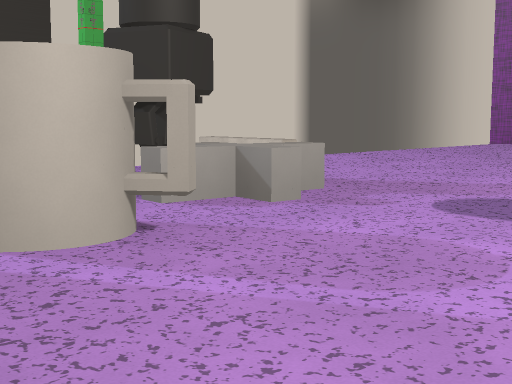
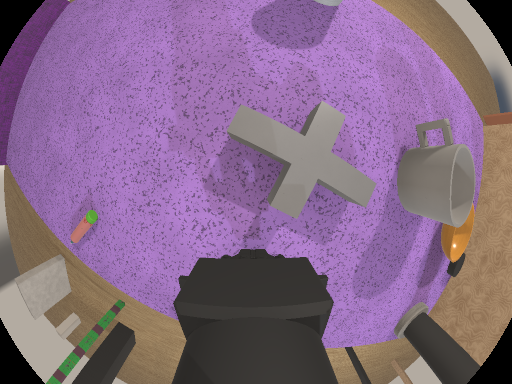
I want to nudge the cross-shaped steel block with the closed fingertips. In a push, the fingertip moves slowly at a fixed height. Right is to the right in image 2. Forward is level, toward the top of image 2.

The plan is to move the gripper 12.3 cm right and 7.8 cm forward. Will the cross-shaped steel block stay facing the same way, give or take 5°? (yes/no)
no

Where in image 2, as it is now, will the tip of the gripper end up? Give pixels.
(374, 174)

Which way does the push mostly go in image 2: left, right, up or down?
right
